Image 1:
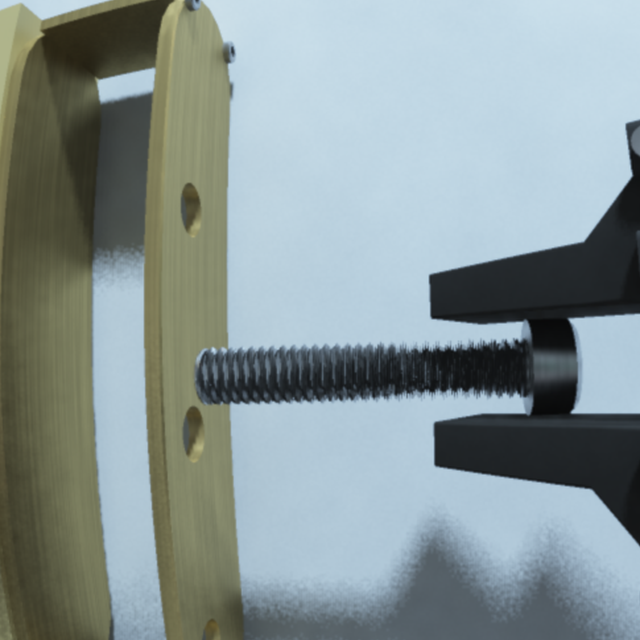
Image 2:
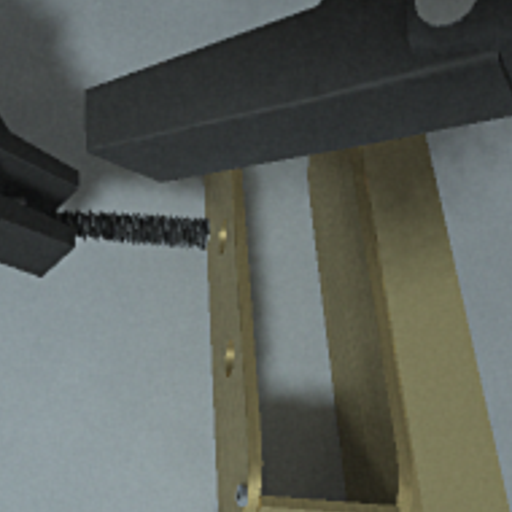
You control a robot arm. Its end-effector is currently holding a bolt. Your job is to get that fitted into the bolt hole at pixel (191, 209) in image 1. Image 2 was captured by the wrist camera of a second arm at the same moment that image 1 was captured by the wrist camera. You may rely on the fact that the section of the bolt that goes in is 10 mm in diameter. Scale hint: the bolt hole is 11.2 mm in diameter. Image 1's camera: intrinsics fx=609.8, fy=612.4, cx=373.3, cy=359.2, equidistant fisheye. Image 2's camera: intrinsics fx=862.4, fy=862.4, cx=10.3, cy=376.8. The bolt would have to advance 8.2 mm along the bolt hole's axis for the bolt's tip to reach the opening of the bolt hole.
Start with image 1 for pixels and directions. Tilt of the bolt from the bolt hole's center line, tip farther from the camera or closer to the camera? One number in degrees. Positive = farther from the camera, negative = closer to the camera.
0
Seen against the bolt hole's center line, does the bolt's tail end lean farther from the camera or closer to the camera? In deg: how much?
0°
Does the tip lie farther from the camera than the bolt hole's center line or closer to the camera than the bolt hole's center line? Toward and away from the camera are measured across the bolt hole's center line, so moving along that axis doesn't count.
closer
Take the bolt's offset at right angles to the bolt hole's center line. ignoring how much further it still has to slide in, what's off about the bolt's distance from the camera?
it's too close
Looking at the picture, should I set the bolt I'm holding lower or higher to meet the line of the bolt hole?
higher
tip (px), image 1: [203, 376]
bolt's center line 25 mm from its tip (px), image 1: [346, 372]
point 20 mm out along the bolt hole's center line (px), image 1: [285, 200]
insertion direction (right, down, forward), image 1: [-0.99, 0.03, 0.10]
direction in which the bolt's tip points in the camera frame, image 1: [-0.99, 0.03, 0.10]
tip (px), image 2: [207, 234]
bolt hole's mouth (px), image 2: [229, 358]
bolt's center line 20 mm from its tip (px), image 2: [139, 229]
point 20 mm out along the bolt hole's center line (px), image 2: [160, 353]
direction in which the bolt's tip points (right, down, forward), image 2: [1.00, 0.08, -0.03]
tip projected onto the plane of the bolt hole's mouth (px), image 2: [235, 236]
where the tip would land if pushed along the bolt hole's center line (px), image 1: [160, 377]
